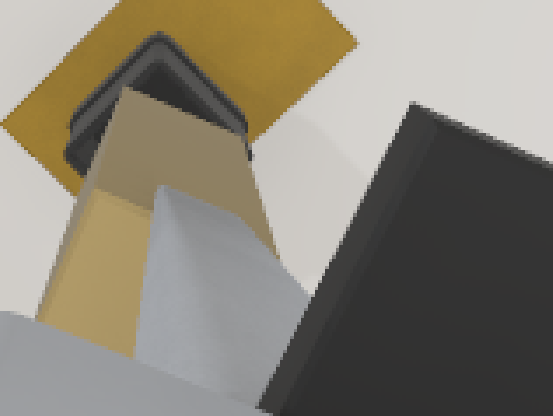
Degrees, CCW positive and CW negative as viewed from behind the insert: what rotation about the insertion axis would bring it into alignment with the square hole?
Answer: -22°
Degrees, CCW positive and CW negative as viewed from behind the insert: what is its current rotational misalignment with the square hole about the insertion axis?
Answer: 22°
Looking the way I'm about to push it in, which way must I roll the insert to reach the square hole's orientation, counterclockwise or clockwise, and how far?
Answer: Clockwise, 22°.
